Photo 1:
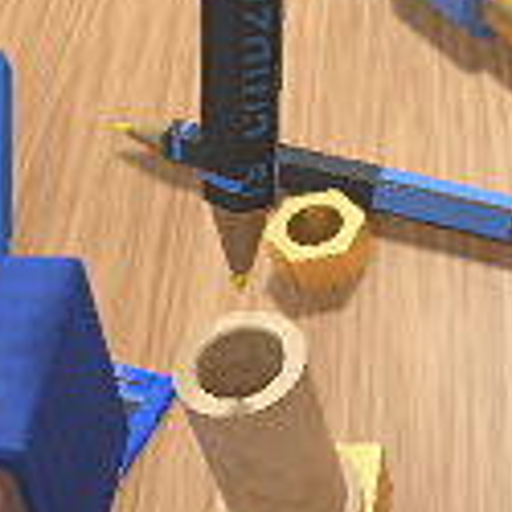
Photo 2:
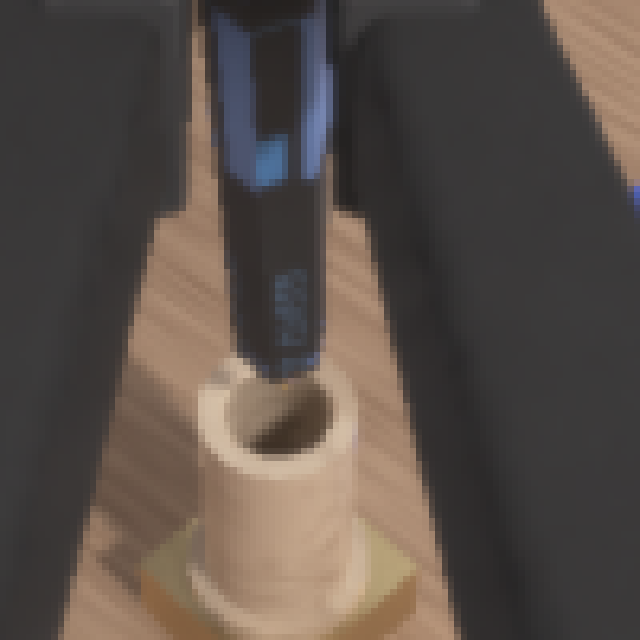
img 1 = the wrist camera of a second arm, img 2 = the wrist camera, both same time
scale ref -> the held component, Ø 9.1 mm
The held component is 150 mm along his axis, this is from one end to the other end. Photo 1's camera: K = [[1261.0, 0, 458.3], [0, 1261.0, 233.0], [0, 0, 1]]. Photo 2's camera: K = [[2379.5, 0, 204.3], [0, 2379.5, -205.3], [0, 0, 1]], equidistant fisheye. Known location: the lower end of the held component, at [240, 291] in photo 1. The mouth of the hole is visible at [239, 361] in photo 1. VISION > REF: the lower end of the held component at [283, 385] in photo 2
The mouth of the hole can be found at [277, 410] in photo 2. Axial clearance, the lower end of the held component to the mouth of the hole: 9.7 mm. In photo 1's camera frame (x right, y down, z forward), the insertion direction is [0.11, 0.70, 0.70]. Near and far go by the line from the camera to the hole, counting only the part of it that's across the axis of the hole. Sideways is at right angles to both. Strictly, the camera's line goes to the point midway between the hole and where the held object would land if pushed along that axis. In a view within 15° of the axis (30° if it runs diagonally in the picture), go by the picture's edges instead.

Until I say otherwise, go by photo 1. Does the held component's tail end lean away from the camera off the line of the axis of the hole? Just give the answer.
yes
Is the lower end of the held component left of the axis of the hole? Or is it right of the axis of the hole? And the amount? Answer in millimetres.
right, 2.9 mm
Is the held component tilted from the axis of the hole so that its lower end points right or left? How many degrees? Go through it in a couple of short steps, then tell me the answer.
Lower end at [240, 291]
30 mm back along its center line: [242, 66]
If it were straight, that would be at [172, 93]
The difference has a component of 75.9 px right
At about 9.8 px/mm, that's 75.9 / 9.8 = 7.7 mm
Its tail end leans asin(7.7 / 30) = 15° that way, so its lower end points left
Answer: left, 15°
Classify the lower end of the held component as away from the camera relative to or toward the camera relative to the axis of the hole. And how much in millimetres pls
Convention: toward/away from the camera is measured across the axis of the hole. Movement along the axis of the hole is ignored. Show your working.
Photo 1: lower end at [240, 291], hole at [239, 361]
Photo 2: lower end at [283, 385], hole at [277, 410]
Let g be the gap along the axis, d the offset away from photo 1's camera, and s the offset to the right in photo 1
s ≈ 2.9 mm
In photo 1 it looks 7.8 mm out along the axis: 0.67 g + 0.74 d - 0.01 s = 7.8
In photo 2 it looks 0.6 mm across the axis (right is positive): 0.94 d - 0.35 s = 0.6
Solving: g = 9.8 mm, d = 1.7 mm
Answer: away, 1.7 mm
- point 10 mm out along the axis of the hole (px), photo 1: [219, 307]
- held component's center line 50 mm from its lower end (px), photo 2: [274, 195]
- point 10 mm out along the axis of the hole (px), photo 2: [277, 356]
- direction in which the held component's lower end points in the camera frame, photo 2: [0.04, 0.53, 0.85]
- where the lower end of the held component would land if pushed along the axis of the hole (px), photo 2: [283, 437]
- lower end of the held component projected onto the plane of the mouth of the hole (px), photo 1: [258, 343]
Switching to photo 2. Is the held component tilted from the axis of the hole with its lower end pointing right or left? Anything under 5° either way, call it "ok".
ok
